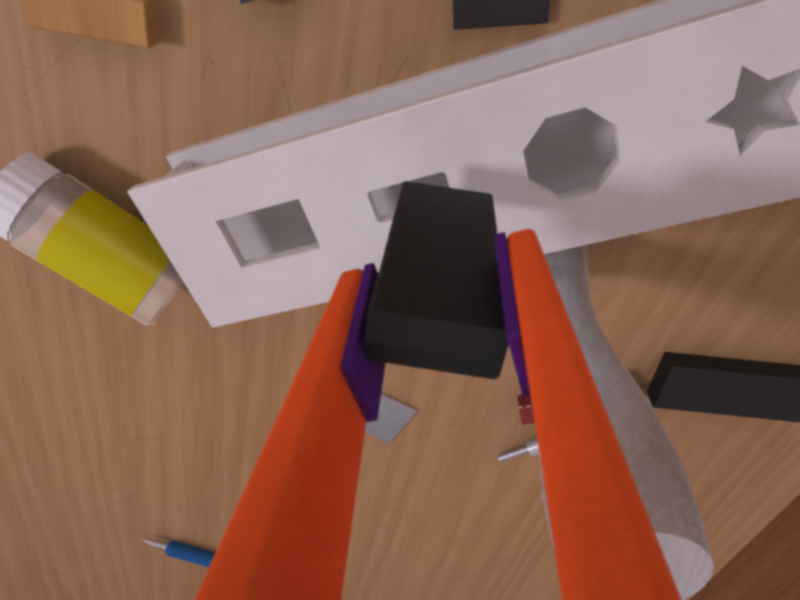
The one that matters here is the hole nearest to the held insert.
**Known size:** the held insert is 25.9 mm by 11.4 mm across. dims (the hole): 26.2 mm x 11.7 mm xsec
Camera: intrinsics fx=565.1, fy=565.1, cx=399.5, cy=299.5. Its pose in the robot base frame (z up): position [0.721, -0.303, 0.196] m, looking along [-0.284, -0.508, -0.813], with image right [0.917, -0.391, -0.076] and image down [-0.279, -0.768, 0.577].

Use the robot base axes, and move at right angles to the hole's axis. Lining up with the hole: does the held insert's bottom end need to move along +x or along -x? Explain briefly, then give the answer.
Move right ≈ -10.5 mm, along [0.90, -0.44, 0.00]
Move to the far side ≈ 7.9 mm, along [-0.44, -0.90, 0.00]
x: -10.5 × 0.9 + 7.9 × -0.44 = -12.9 mm
=> -x
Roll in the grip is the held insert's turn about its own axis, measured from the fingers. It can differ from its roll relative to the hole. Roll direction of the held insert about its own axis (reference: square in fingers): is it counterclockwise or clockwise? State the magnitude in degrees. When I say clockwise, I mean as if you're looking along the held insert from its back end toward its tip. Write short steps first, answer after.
Across its tip, its midline runs from x=399, y=199 to x=489, y=212
Square in the fingers, that would run from x=401, y=217 to x=489, y=194
So it's rolled about 24° clockwise
=> 24 degrees clockwise
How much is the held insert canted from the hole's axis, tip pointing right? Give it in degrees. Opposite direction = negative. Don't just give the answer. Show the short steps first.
Tip at x=444, y=206
50 mm back along its center line: x=438, y=296
If it were straight, that would be at x=441, y=310
The difference has a component of 4.7 px left
At about 4.74 px/mm, that's 4.7 / 4.74 = 1.0 mm
Its back end leans asin(1.0 / 50) = 1° that way, so its tip points right
=> 1
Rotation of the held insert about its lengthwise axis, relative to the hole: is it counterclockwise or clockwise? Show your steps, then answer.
Across its tip, its midline runs from x=399, y=199 to x=489, y=212
Matched to the hole, that would run from x=401, y=217 to x=489, y=194
So it's rolled about 24° clockwise
=> clockwise
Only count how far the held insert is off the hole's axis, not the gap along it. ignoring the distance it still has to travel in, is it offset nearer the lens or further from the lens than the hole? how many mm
nearer the lens, 7.9 mm
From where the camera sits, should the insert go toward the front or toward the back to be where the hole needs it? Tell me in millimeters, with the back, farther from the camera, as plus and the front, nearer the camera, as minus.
+7.9 mm
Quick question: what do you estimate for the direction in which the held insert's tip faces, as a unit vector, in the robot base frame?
[-0.01, -0.07, -1.00]
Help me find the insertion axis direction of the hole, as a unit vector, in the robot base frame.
[0.00, 0.00, -1.00]
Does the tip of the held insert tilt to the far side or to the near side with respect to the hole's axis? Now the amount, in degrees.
4 degrees to the far side
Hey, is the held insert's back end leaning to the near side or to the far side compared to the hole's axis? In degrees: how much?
4 degrees to the near side
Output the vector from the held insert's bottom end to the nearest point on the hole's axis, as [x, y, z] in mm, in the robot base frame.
[-12.9, -2.4, 0.0]
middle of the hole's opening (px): x=410, y=198
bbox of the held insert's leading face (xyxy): [397, 180, 493, 231]
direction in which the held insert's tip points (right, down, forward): [0.09, -0.52, 0.85]
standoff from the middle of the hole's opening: 19.9 mm
